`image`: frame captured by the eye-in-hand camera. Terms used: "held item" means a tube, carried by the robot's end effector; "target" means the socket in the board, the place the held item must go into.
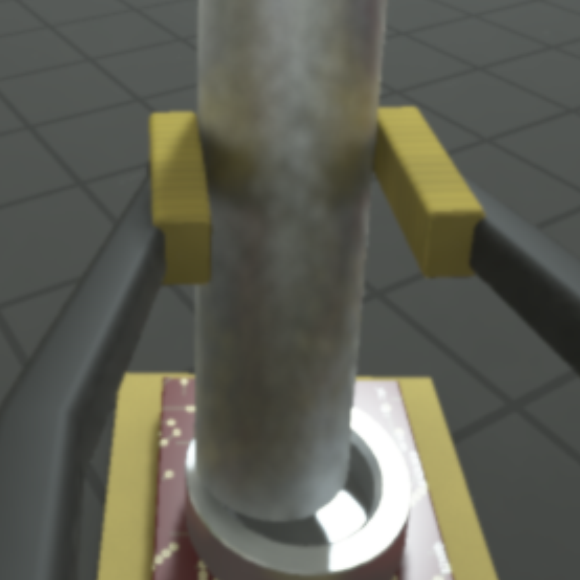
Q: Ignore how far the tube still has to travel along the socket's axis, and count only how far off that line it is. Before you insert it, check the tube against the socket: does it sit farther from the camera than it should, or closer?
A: Farther
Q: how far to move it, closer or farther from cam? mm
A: closer, 0.9 mm
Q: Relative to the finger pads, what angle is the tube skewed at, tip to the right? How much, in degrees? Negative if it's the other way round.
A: 0
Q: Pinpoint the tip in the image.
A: (270, 455)
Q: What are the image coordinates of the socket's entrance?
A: (296, 470)
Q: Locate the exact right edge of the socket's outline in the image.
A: (375, 479)
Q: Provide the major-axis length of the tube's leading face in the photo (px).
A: 155 px
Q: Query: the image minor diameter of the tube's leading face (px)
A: 119 px
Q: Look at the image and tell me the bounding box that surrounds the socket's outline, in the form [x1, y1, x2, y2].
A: [219, 411, 375, 538]
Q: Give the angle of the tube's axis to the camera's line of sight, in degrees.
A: 45°
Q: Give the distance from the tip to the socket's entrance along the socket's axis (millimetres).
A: 2.3 mm
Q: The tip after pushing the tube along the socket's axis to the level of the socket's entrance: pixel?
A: (270, 463)
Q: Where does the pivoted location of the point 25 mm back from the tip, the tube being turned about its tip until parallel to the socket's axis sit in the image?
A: (274, 366)
